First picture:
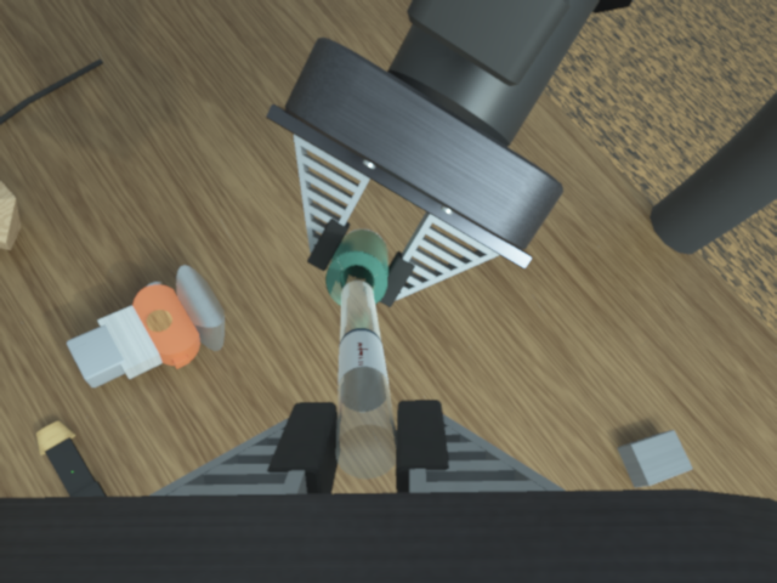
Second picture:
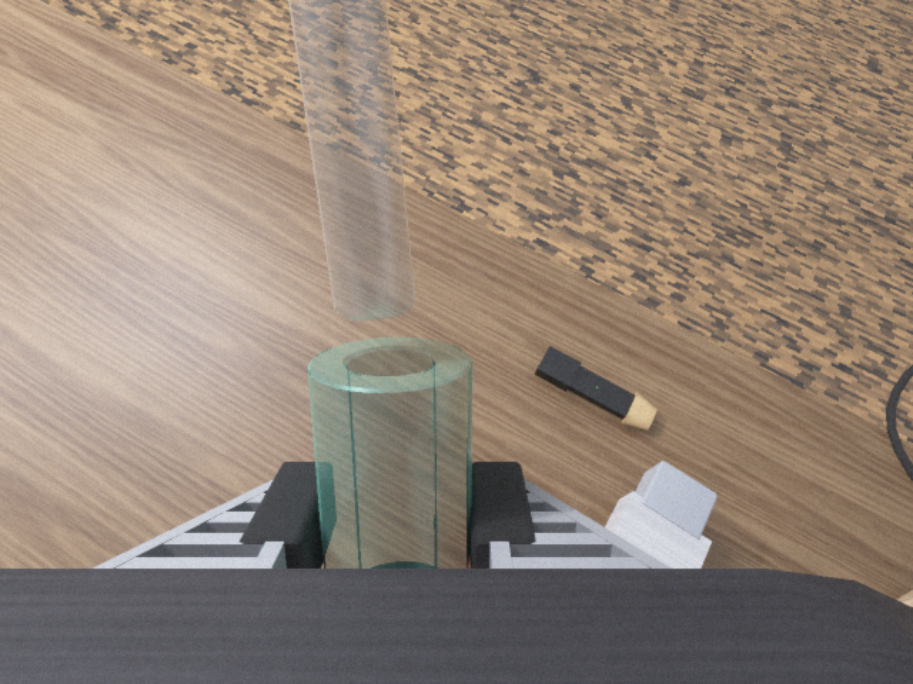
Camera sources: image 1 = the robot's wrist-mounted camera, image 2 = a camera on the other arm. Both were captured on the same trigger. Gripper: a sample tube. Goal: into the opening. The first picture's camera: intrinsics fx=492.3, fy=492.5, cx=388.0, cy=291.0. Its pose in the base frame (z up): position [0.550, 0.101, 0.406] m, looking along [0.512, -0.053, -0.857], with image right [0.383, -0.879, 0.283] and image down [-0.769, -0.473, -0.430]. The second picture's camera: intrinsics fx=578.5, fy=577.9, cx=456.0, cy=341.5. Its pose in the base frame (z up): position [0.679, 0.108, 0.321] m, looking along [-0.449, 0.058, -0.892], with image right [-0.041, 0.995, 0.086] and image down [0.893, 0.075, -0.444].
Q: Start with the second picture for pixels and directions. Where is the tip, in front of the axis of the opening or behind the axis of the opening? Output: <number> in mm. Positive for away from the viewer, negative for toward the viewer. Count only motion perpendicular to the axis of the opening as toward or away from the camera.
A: 2.6
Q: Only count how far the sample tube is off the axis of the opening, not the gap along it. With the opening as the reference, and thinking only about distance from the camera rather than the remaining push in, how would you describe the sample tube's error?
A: Further from the camera than the target
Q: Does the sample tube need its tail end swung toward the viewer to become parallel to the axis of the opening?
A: no
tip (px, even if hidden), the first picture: [357, 295]
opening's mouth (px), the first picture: [356, 281]
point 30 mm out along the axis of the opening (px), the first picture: [350, 307]
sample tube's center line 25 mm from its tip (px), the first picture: [358, 319]
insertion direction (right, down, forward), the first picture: [0.00, -0.30, 0.95]
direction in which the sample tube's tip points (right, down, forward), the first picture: [-0.08, -0.30, 0.95]
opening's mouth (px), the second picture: [391, 359]
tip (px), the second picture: [375, 309]
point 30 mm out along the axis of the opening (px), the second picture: [383, 141]
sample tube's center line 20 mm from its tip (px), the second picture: [358, 166]
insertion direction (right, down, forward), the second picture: [0.00, 0.96, 0.29]
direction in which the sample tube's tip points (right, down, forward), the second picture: [0.07, 0.94, 0.33]
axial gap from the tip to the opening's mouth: 6.9 mm
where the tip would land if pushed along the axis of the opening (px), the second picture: [377, 354]
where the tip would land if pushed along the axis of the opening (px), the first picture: [358, 289]
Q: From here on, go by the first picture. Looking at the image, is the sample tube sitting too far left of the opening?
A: No
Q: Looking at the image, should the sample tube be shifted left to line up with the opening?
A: Yes
